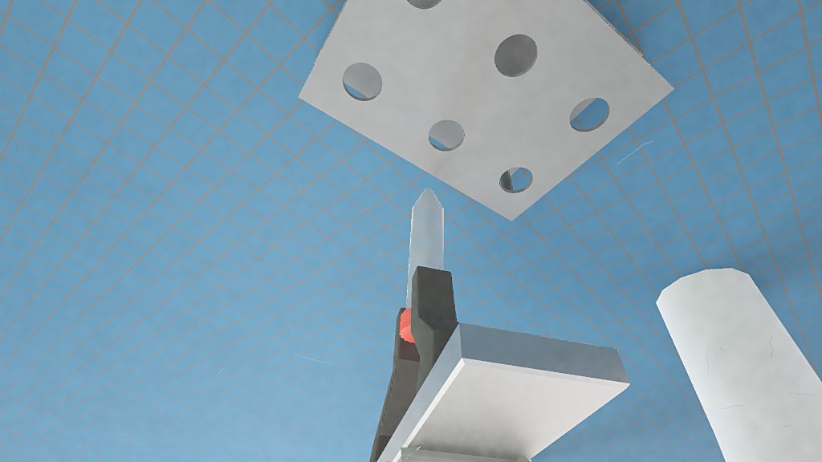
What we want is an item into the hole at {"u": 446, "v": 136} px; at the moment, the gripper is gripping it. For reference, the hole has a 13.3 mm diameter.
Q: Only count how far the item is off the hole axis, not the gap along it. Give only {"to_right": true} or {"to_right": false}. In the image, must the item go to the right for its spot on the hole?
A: {"to_right": true}
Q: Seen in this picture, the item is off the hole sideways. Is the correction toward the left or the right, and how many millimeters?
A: Toward the right, 7.4 mm
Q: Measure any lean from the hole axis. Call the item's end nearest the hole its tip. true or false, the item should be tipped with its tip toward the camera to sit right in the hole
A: false
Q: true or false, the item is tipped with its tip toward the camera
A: true
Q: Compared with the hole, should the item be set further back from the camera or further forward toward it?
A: Further forward
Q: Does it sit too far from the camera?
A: Yes.
